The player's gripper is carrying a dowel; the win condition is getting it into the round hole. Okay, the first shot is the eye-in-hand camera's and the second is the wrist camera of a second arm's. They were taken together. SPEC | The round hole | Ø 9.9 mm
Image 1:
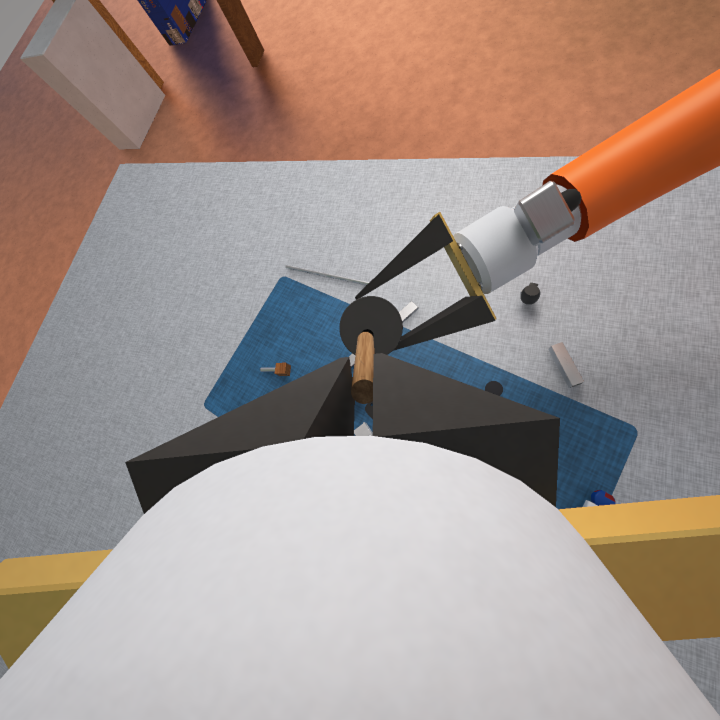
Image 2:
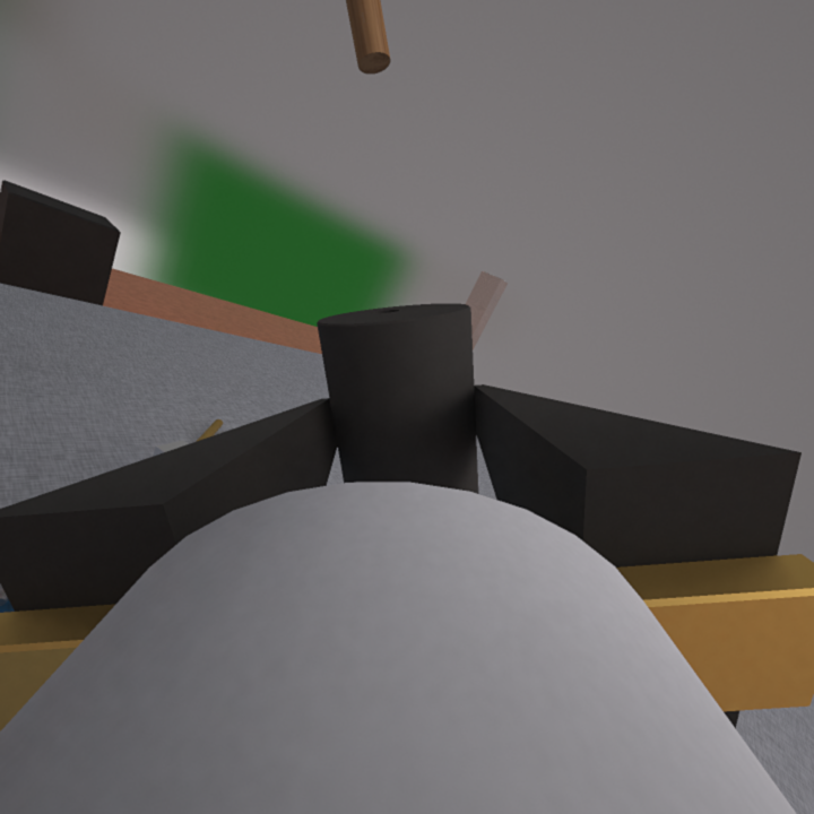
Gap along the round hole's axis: 6.69 cm
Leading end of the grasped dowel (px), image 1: (365, 339)
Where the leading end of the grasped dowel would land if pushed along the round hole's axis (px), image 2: (399, 310)
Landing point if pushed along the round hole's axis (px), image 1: (362, 331)
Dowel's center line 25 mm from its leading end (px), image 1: (365, 351)
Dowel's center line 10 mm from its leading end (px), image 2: (366, 21)
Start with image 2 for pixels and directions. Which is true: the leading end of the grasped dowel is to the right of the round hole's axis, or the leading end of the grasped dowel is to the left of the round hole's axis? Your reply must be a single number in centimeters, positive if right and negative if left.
+0.49
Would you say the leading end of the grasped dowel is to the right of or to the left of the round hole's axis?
Right
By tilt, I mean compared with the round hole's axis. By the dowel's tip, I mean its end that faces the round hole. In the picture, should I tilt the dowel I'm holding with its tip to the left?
Yes
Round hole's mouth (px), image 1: (367, 335)
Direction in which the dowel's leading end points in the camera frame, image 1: [0.01, -0.29, 0.96]
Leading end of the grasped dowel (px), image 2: (374, 63)
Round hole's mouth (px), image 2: (384, 311)
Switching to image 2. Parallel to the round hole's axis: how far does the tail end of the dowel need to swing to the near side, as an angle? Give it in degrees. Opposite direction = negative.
+6.2
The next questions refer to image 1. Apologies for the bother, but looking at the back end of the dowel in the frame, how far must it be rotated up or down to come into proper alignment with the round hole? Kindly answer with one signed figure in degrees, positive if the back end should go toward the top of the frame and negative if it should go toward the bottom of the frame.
+7.7°
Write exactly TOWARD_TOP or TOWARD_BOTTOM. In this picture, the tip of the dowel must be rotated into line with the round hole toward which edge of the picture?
TOWARD_BOTTOM
